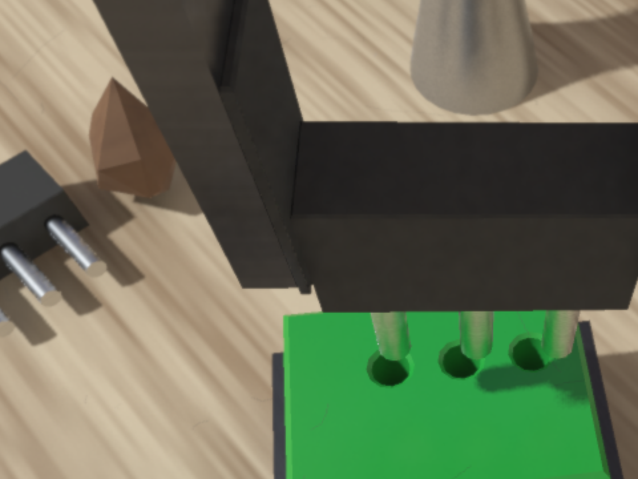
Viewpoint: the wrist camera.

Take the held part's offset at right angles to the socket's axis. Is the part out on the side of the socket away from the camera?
No
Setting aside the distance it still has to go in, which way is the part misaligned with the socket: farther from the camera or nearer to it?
Nearer
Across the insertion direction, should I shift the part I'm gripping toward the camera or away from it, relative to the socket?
I should shift it away from the camera.
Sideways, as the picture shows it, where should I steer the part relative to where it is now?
Further left
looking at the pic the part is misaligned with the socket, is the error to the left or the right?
to the right
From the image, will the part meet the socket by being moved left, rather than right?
Yes
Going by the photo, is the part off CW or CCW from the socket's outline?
It's off 6° CW.
